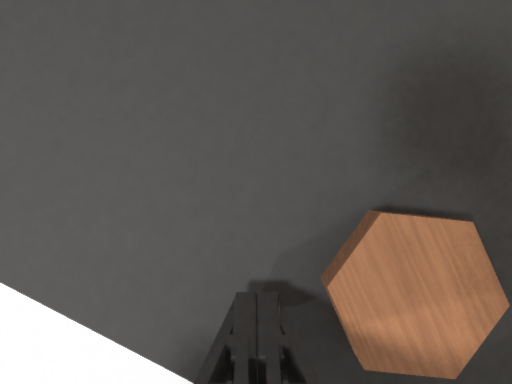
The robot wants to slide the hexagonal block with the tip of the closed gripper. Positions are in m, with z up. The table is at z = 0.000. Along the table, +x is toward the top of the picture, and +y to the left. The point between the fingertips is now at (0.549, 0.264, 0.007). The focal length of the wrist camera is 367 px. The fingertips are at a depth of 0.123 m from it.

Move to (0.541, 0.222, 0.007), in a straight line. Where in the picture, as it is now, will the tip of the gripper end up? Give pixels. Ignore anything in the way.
(382, 330)

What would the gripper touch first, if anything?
The hexagonal block
